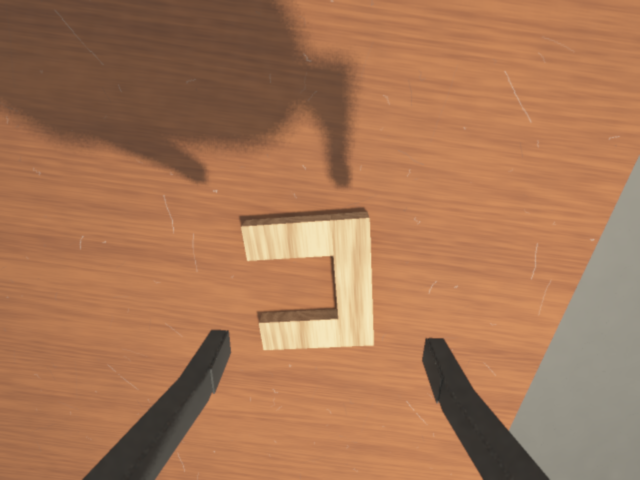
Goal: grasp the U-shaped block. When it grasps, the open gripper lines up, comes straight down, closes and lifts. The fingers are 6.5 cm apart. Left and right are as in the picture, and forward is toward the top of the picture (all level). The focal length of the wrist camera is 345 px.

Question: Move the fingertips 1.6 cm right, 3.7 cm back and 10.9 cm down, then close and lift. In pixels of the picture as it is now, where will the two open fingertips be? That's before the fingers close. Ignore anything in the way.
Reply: (304, 280) and (401, 284)

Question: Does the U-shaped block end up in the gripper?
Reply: Yes.
